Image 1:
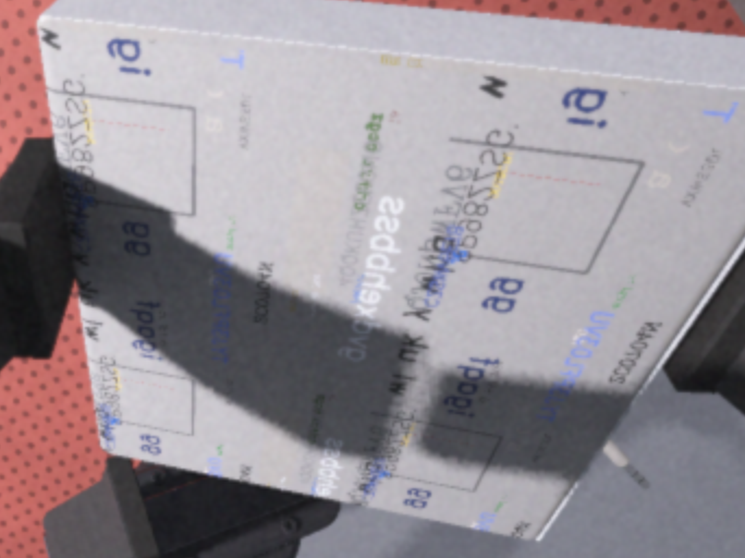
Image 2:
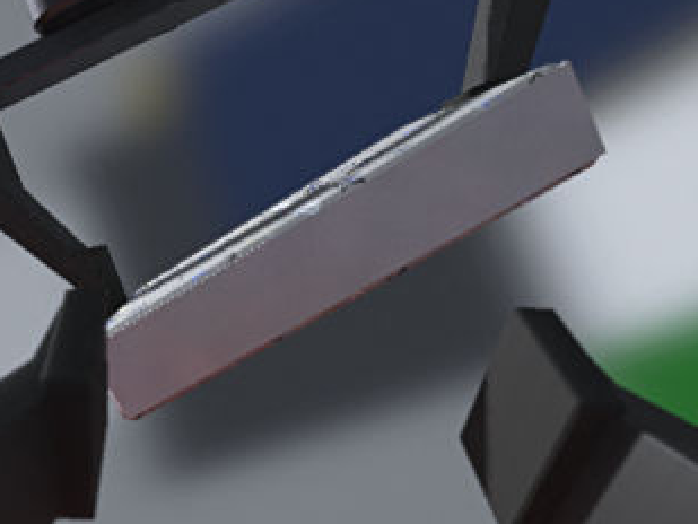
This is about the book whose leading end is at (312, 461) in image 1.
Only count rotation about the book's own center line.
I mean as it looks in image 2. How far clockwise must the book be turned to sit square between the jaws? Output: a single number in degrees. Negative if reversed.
9.6
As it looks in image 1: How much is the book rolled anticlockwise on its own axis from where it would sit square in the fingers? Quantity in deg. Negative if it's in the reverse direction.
-9.6
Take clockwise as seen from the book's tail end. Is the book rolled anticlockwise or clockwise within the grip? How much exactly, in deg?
Clockwise, 9.6°
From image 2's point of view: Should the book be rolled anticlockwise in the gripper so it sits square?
No
